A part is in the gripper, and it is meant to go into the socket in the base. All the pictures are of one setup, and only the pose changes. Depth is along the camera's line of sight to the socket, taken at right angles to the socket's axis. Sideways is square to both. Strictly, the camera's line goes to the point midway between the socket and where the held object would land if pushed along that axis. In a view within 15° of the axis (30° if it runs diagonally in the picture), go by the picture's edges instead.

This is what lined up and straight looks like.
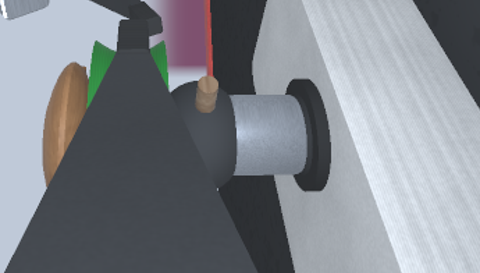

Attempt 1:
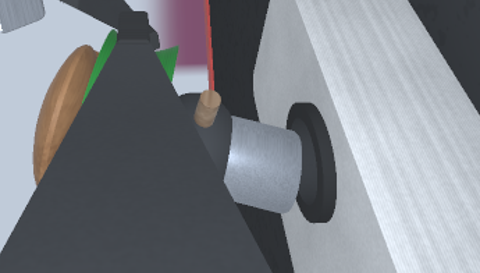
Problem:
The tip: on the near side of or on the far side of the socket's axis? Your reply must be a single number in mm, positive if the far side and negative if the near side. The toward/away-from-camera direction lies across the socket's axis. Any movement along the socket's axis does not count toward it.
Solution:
2.1
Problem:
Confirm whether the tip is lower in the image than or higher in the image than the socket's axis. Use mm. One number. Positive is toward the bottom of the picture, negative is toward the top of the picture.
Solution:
2.6
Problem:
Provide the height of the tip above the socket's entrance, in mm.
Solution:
3.0

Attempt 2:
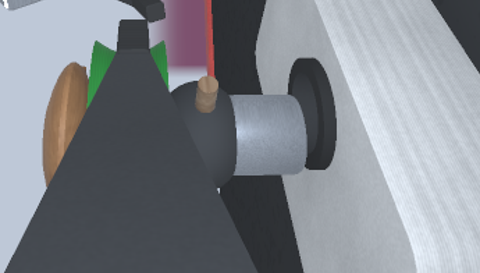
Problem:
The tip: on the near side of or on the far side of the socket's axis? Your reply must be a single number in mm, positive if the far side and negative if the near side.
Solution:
2.8
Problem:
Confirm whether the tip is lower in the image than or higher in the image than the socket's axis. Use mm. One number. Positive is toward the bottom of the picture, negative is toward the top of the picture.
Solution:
5.4
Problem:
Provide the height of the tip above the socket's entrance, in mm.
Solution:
2.1

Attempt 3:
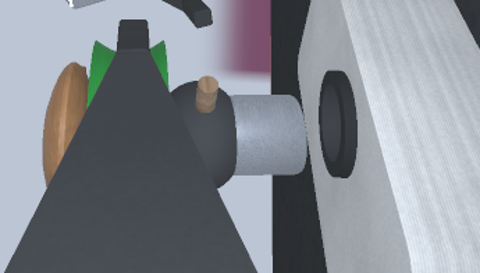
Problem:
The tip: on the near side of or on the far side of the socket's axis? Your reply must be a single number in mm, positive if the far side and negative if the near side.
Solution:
-6.3
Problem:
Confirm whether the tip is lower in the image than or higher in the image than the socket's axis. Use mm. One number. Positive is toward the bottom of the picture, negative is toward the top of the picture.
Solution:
3.6
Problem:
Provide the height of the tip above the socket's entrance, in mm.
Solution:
11.2

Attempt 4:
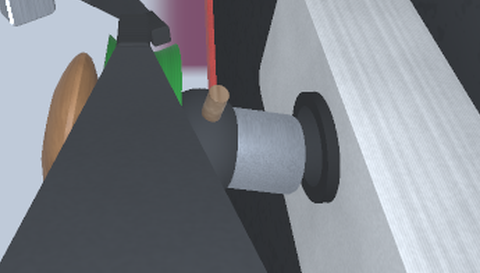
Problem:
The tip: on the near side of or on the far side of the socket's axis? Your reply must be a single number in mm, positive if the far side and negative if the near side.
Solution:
-0.9
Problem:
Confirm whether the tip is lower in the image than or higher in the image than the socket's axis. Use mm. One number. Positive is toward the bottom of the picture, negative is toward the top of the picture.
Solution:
2.1
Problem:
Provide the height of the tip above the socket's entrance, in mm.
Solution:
5.3

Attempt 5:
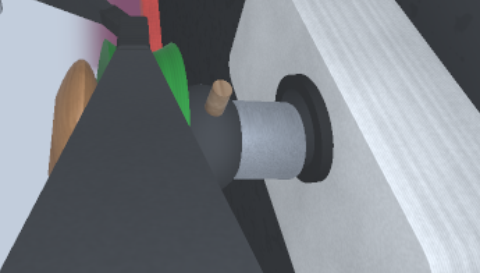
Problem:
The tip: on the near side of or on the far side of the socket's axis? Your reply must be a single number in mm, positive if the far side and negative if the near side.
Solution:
2.9
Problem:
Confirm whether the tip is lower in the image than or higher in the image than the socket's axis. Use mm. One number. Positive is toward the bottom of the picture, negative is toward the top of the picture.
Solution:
3.1
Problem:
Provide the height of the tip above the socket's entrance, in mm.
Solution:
1.3

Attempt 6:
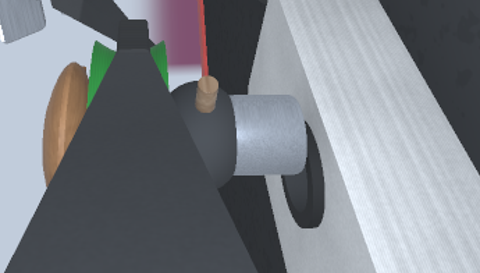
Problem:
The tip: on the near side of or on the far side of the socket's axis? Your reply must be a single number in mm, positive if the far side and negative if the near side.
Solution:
-10.2
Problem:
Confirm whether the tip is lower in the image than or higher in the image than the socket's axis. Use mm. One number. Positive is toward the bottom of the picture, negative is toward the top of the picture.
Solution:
-9.5
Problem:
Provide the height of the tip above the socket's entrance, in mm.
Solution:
1.7

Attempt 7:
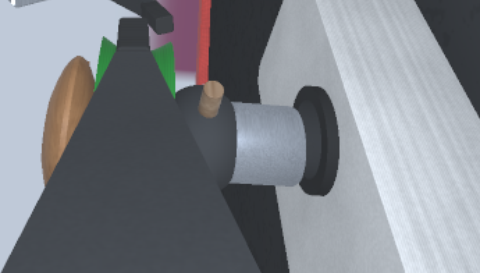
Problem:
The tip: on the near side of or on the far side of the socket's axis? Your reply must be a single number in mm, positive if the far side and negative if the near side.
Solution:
-3.7
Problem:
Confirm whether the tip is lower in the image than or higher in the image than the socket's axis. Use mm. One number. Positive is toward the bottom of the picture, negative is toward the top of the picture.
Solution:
2.1
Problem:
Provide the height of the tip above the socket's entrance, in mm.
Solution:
5.2
